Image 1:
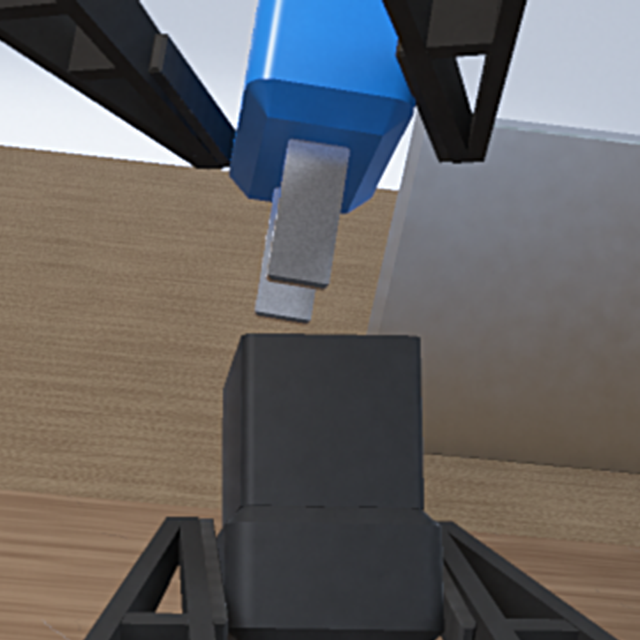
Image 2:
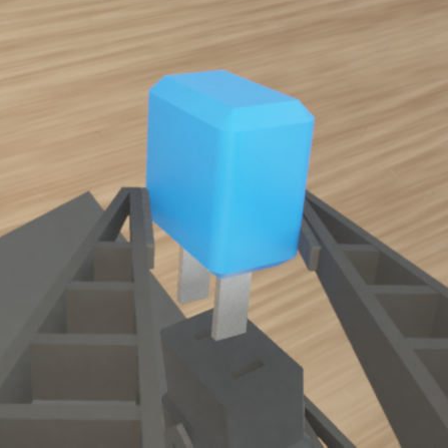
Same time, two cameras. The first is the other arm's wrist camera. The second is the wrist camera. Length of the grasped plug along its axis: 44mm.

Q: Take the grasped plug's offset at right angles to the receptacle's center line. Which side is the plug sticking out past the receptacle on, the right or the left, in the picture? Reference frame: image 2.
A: left
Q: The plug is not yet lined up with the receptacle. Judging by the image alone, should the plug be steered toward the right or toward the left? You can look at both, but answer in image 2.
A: Toward the right
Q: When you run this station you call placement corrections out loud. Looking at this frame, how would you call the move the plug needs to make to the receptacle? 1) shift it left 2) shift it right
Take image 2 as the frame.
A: 2
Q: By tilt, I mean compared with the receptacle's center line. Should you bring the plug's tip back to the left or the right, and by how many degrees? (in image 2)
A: The right, 8°
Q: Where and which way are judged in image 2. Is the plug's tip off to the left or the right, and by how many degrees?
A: The left, 8°
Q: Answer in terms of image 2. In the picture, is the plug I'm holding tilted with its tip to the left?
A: Yes
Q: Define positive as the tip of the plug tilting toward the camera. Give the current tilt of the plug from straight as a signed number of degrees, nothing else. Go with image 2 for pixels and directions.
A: 4
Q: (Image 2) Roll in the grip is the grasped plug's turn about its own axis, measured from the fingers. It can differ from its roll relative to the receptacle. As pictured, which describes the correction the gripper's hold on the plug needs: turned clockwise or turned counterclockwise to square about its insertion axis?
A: It needs to be turned clockwise.
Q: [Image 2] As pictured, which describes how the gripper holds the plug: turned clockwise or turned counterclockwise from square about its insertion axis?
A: It's held turned counterclockwise from square.
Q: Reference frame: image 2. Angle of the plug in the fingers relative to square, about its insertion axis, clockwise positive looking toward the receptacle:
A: -24°
